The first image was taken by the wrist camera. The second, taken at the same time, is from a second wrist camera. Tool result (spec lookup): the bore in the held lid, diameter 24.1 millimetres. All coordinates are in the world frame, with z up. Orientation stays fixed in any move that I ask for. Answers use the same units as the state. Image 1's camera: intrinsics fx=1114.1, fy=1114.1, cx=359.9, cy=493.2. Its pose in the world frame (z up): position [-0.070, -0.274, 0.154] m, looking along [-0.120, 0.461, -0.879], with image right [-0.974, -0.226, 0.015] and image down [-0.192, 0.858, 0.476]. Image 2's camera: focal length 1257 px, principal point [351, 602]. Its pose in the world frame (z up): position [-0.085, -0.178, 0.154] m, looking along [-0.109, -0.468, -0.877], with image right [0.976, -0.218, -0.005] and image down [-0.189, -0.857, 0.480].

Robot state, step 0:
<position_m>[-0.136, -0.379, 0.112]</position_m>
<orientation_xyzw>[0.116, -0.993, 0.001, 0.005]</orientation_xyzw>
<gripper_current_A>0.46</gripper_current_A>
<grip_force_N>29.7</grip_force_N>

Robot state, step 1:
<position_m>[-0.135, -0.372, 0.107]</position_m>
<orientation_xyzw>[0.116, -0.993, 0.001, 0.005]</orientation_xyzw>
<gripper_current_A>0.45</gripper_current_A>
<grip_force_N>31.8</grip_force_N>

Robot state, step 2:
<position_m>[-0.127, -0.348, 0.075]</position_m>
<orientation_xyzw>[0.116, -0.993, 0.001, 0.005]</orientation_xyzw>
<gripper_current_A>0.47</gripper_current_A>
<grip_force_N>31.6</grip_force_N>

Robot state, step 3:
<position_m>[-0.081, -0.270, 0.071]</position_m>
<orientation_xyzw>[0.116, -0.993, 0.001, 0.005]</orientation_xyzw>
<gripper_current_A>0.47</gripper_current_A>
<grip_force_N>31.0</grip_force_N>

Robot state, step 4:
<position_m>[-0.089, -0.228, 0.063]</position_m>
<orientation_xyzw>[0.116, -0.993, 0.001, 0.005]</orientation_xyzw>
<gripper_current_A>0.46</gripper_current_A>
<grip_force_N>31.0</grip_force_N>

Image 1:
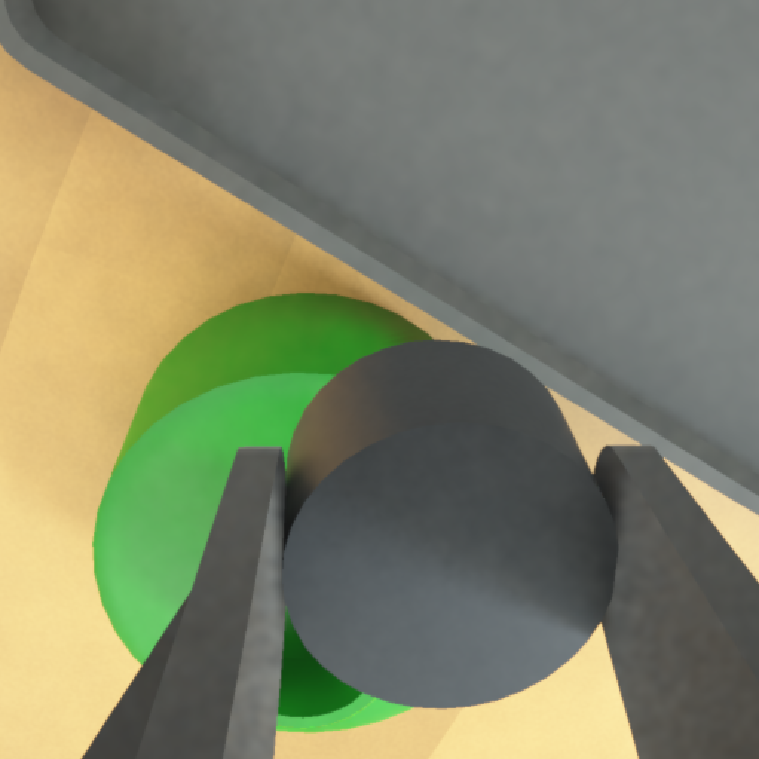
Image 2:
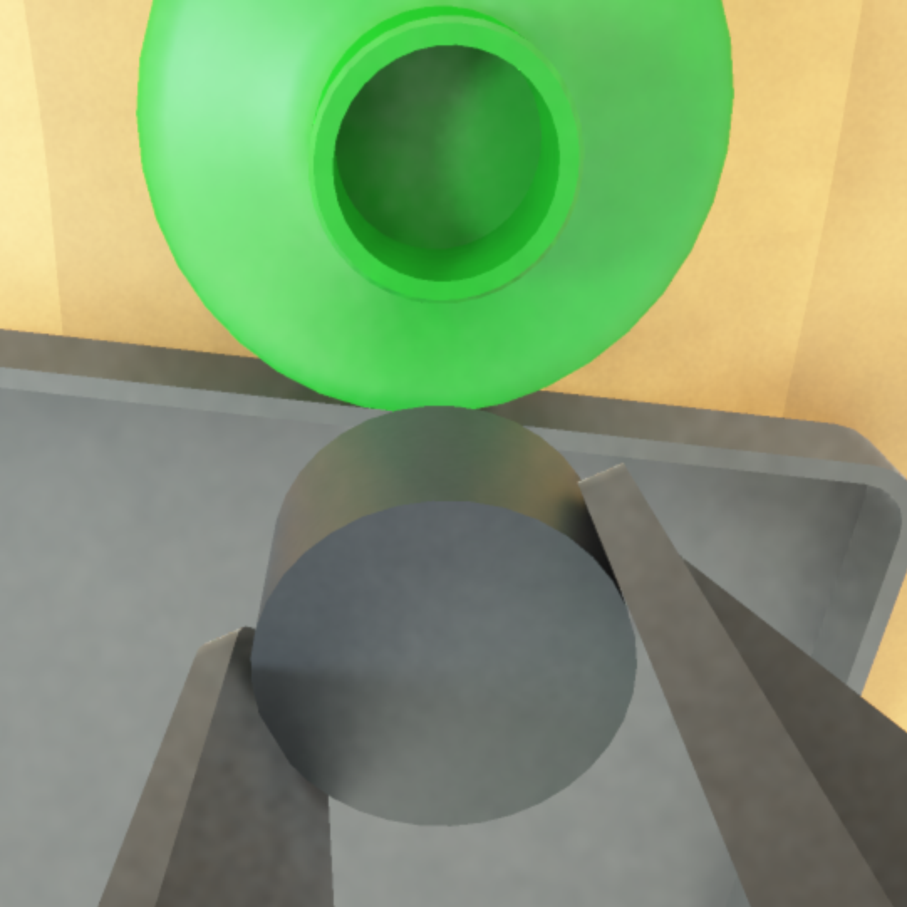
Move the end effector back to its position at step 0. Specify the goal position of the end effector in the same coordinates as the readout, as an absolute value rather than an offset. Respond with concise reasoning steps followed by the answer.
Now at [-0.089, -0.228, 0.063]
Move by [-0.047, -0.151, 0.049]
x: -0.089 - 0.047 = -0.136
y: -0.228 - 0.151 = -0.379
z: 0.063 + 0.049 = 0.112
Answer: [-0.136, -0.379, 0.112]
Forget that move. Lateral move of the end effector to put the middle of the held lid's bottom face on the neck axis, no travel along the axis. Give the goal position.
[-0.082, -0.198, 0.063]
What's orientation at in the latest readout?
[0.116, -0.993, 0.001, 0.005]
